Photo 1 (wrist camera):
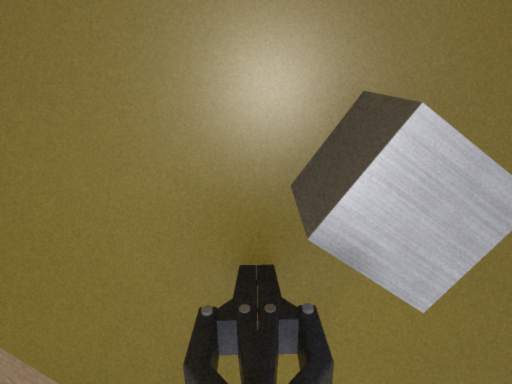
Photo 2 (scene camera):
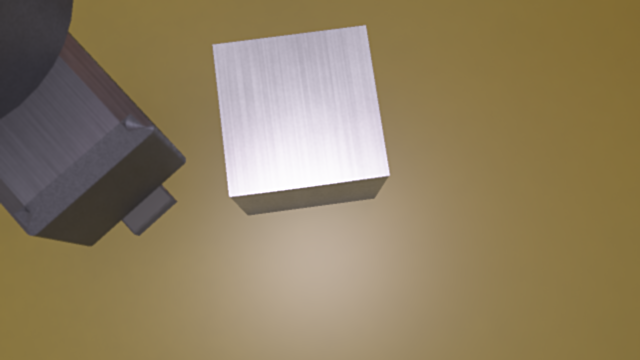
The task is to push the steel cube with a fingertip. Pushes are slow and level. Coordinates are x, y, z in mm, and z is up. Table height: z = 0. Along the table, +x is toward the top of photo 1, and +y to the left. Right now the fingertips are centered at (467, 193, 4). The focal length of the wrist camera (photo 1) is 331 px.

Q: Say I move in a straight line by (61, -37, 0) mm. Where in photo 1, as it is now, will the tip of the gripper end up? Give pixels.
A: (339, 165)

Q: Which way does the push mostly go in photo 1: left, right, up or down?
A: up

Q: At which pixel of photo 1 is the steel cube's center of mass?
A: (390, 191)

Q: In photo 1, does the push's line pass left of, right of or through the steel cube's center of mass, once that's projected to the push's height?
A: Left of it

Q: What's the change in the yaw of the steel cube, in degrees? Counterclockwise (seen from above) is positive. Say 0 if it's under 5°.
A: -15
